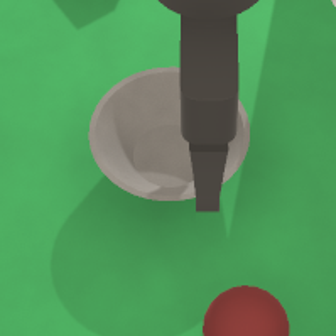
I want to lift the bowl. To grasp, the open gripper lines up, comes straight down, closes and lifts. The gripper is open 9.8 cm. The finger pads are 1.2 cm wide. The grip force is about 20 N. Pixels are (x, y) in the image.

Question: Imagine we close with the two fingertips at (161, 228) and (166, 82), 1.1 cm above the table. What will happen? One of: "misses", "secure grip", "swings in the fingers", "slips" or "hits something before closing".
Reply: secure grip
